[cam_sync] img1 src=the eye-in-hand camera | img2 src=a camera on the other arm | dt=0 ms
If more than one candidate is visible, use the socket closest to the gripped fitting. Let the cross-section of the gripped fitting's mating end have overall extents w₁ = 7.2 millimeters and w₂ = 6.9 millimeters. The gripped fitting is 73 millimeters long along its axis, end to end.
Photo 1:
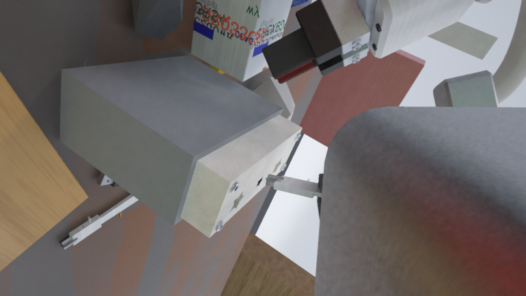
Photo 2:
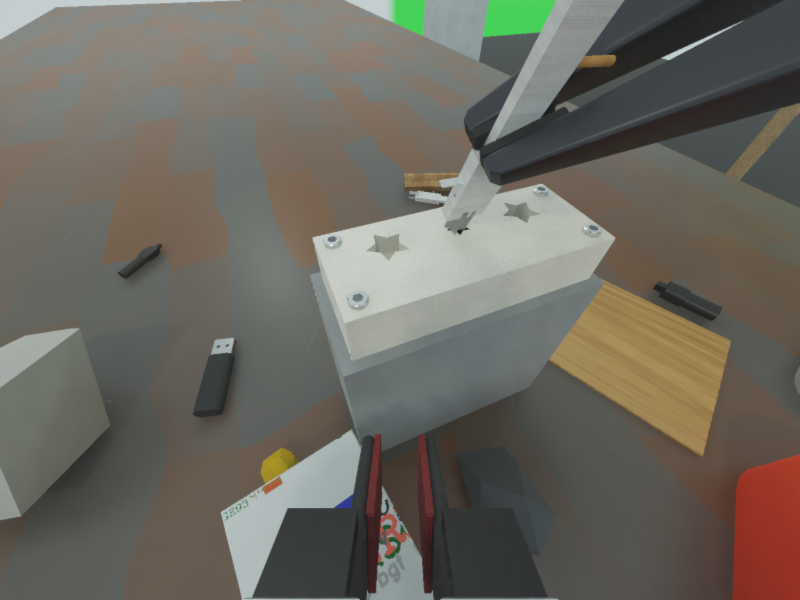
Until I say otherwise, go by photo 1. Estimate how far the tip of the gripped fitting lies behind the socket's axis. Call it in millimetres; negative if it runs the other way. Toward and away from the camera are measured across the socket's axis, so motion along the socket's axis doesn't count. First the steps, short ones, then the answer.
Photo 1: leading end at [267, 179], socket at [259, 181]
Photo 2: leading end at [453, 225], socket at [457, 227]
Let g be the gap along the axis, d the offset away from photo 1's camera, and s the offset downward in photo 1
s ≈ -3.7 mm
In photo 1 it looks 3.5 mm out along the axis: 0.98 g + 0.21 d = 3.5
In photo 2 it looks -1.5 mm across the axis (right is positive): -1.0 d - 0.01 s = -1.5
Solving: g = 3.2 mm, d = 1.5 mm
Final answer: 1.5
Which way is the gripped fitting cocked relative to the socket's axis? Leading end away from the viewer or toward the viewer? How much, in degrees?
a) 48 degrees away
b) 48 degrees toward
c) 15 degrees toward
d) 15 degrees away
d
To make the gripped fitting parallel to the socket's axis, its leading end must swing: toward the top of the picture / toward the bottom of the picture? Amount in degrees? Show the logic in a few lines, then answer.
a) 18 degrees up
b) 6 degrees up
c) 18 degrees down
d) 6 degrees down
Leading end at [267, 179]
30 mm back along its center line: [314, 190]
If it were straight, that would be at [309, 206]
The difference has a component of 15.7 px toward the top of the picture
At about 1.71 px/mm, that's 15.7 / 1.71 = 9.2 mm
Its tail end leans asin(9.2 / 30) = 18° that way, so its leading end points toward the bottom of the picture
Final answer: a
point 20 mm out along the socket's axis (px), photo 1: [287, 199]
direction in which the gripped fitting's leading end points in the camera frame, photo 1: [-0.88, -0.16, 0.44]
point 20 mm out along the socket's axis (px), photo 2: [468, 171]
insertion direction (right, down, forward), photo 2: [-0.01, 0.65, 0.76]
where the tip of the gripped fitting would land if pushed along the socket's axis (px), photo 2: [452, 233]
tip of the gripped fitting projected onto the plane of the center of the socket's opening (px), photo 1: [263, 177]
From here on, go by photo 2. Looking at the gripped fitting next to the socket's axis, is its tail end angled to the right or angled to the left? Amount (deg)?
right, 14 degrees
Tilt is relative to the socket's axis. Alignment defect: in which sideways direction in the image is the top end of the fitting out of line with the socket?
Right
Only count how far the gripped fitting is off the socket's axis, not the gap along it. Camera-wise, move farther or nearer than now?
Farther
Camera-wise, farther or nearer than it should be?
Nearer
